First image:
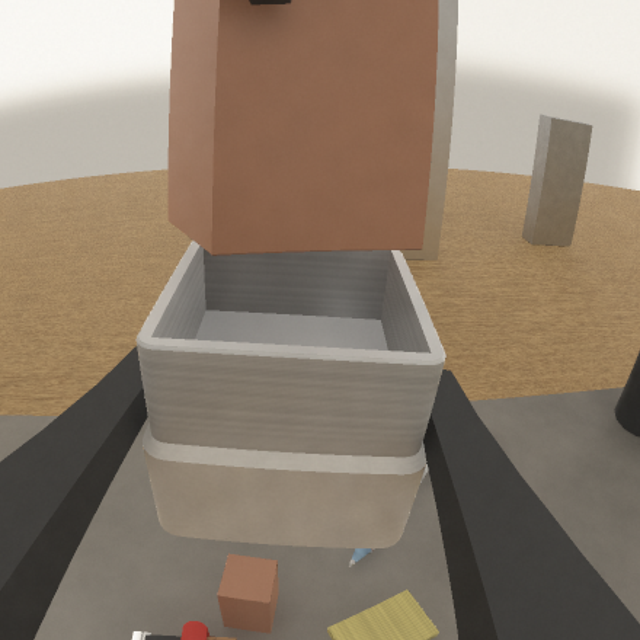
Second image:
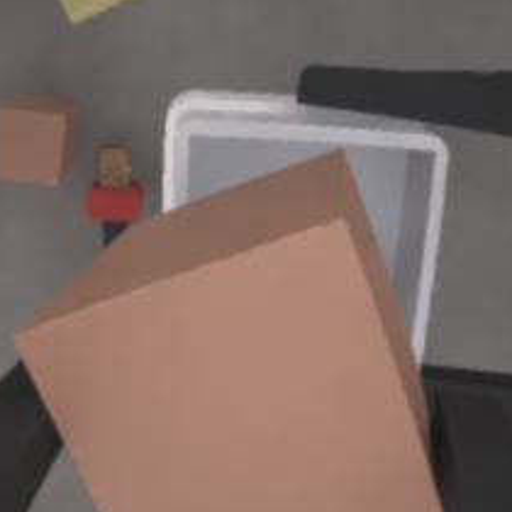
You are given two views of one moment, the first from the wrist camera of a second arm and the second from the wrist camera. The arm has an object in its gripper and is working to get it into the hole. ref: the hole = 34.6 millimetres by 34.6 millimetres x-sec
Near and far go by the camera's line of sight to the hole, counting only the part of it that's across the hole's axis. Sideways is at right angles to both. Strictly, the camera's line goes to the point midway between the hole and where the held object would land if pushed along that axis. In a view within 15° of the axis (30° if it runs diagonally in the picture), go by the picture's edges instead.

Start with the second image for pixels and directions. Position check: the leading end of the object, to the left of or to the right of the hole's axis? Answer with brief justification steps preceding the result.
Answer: Leading end at [275, 289], hole at [306, 261]
Gap along the axis ≈ 6.3 mm
Pushed straight in, it lands at [270, 275]
Its miss has a component of 37.9 px to the left
Scale that way ≈ 7.0 px/mm
Offset = 37.9 / 7.0 = 5.4 mm
So: left

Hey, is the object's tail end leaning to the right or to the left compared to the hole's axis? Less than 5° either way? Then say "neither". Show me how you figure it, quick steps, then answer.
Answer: Leading end at [275, 289]
30 mm back along its center line: [251, 376]
If it were straight, that would be at [305, 380]
The difference has a component of 47.7 px to the left
At about 9.81 px/mm, that's 47.7 / 9.81 = 4.9 mm
Its tail end leans asin(4.9 / 30) = 9° that way, so its leading end points to the right
So: left

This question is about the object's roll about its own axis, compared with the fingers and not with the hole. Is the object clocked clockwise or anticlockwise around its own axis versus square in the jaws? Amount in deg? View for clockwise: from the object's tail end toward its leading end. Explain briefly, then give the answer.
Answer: Across its leading end, its midline runs from [173, 323] to [381, 253]
Square in the fingers, that would run from [165, 278] to [386, 300]
So it's rolled about 25° anticlockwise
So: 25° anticlockwise

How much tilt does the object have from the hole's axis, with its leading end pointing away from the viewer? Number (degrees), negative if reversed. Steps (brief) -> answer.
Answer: Leading end at [275, 289]
30 mm back along its center line: [251, 376]
If it were straight, that would be at [305, 380]
The difference has a component of 21.8 px toward the viewer
At about 8.94 px/mm, that's 21.8 / 8.94 = 2.4 mm
Its tail end leans asin(2.4 / 30) = 5° that way, so its leading end points away from the viewer
So: 5

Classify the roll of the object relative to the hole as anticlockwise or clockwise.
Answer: anticlockwise
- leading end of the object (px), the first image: [282, 232]
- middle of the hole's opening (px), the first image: [294, 283]
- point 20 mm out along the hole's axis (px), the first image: [301, 151]
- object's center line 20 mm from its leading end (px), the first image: [288, 102]
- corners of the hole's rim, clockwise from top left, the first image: [203, 239], [390, 249], [431, 353], [150, 337]
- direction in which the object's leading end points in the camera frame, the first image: [-0.04, 0.93, 0.38]
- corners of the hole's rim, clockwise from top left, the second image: [189, 135], [436, 150], [407, 375], [180, 370]
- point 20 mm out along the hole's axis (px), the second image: [328, 307]
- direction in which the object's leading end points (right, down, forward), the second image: [0.12, -0.37, 0.92]
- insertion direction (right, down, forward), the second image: [-0.06, -0.39, 0.92]
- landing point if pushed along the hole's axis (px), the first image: [281, 269]

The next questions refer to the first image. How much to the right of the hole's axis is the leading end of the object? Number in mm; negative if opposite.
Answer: -2.2
